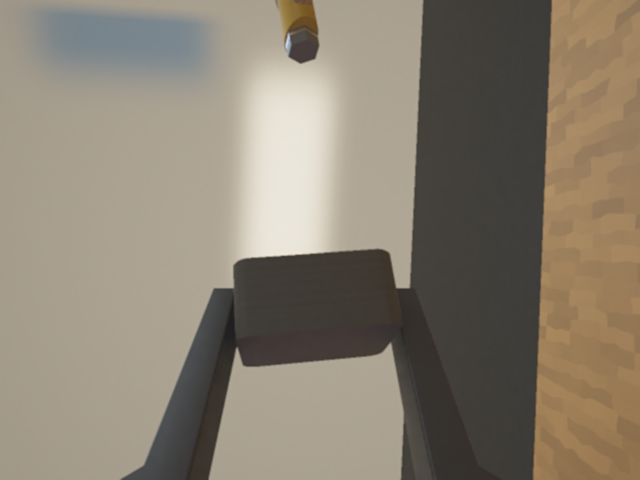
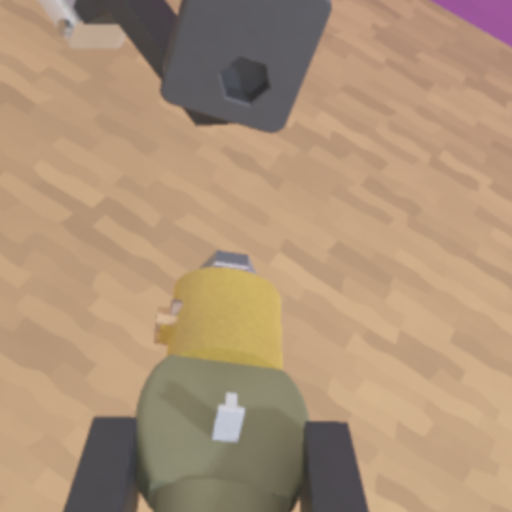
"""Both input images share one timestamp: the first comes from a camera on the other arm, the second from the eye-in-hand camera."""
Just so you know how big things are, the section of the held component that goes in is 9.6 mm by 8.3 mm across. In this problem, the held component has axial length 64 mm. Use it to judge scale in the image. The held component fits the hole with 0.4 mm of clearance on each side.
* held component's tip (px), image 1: [303, 52]
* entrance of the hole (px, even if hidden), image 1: [335, 278]
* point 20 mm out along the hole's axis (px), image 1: [325, 203]
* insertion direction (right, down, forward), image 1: [0.11, 0.90, -0.42]
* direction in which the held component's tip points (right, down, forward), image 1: [0.15, 0.90, -0.40]
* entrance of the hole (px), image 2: [244, 82]
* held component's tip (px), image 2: [228, 273]
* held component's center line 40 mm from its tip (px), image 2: [220, 468]
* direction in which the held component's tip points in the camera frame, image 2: [0.02, -0.61, 0.79]
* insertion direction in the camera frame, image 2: [0.02, -0.64, 0.77]
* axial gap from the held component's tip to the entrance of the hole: 67.5 mm
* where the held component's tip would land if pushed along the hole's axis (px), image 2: [235, 73]
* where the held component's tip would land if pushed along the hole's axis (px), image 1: [332, 275]
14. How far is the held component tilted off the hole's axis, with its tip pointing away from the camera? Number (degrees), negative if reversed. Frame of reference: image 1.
1.1
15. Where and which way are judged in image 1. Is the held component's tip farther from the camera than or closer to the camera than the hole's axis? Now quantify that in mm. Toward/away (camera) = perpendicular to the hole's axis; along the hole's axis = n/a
closer, 2.6 mm
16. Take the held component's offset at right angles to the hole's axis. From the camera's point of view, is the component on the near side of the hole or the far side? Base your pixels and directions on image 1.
The near side.
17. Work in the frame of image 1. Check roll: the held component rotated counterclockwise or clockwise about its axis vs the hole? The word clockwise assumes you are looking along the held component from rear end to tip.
counterclockwise
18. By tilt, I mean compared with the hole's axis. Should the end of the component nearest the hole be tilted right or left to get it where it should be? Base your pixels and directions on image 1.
left
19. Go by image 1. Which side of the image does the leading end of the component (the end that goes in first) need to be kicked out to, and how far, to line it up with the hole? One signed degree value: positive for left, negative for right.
2.1°
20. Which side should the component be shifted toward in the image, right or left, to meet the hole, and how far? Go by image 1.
Right, 0.7 mm
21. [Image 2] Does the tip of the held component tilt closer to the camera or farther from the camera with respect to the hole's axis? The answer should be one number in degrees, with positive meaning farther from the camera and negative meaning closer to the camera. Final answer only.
2.4
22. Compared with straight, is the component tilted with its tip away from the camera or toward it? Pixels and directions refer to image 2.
It's tilted with its tip away from the camera.
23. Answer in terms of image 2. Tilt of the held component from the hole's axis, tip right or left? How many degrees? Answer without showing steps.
right, 0.1°
